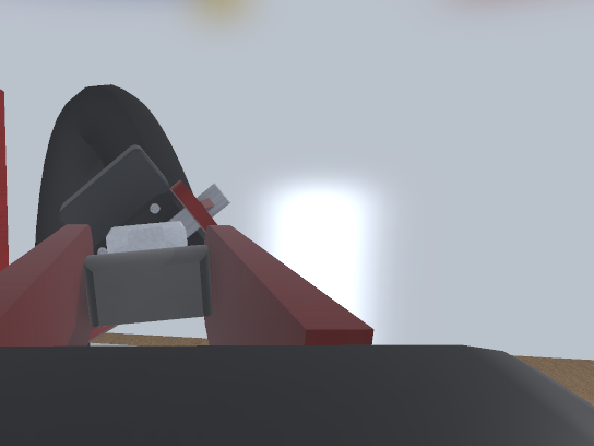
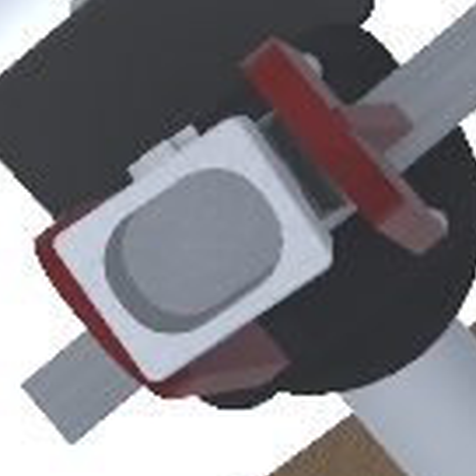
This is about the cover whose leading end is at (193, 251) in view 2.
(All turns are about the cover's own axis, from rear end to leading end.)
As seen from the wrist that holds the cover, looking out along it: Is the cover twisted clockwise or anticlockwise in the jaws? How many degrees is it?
anticlockwise, 6 deg
